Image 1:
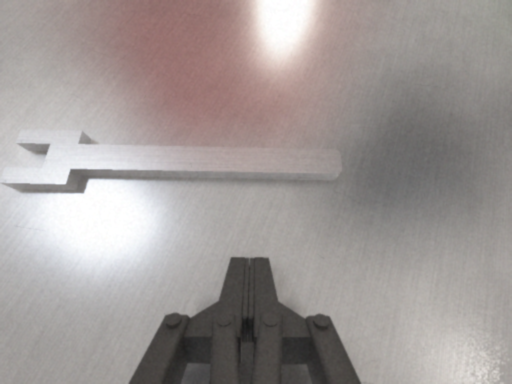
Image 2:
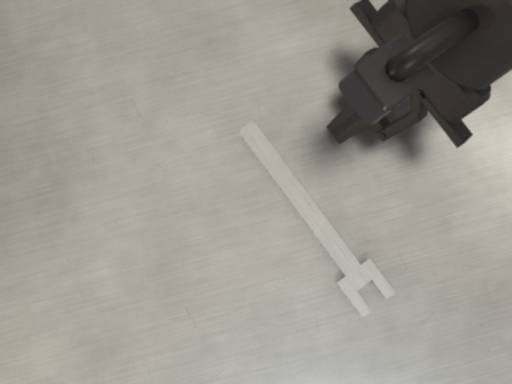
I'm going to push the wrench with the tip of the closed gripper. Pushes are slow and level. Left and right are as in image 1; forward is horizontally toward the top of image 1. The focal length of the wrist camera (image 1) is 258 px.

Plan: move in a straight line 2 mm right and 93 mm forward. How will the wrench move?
It slides, and turns counterclockwise by about 35° (seen from above).

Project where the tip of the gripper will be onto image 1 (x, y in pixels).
[254, 97]

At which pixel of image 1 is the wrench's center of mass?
[163, 161]

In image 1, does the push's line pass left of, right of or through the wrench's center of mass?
Right of it

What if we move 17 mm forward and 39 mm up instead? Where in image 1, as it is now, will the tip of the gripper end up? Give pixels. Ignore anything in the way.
[248, 202]
